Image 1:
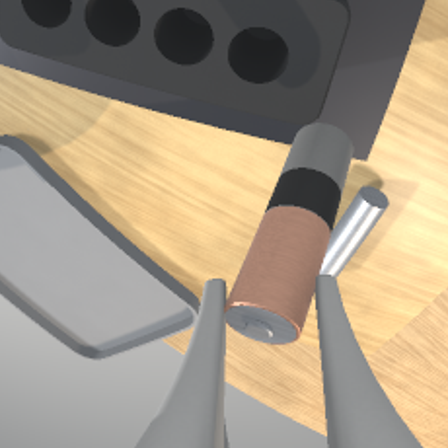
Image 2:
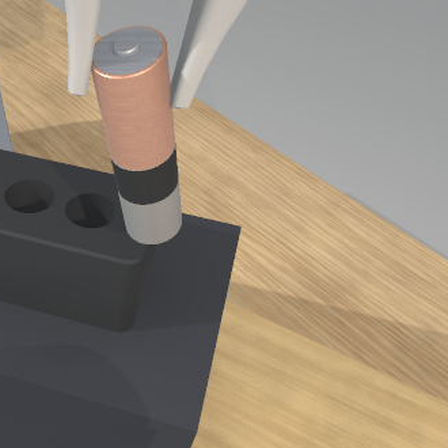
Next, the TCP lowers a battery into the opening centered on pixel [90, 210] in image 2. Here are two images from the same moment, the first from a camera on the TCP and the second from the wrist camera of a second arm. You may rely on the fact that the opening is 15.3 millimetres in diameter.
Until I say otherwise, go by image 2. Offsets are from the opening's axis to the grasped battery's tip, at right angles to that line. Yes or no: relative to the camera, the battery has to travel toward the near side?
No
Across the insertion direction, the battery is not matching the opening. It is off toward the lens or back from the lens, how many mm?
Toward the lens, 17 mm.
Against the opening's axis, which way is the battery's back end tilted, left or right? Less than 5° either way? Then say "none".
Left
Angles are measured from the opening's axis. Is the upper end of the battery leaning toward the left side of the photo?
Yes
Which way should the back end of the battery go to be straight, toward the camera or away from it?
Away from the camera, by 10°.
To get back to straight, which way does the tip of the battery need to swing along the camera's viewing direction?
Toward the camera
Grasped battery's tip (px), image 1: [324, 145]
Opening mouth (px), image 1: [258, 55]
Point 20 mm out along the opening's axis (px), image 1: [250, 92]
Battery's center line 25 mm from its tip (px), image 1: [297, 223]
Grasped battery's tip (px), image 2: [153, 222]
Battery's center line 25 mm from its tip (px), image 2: [142, 150]
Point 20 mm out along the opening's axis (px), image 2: [94, 152]
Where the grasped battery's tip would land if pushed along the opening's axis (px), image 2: [147, 257]
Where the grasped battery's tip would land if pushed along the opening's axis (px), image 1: [322, 119]
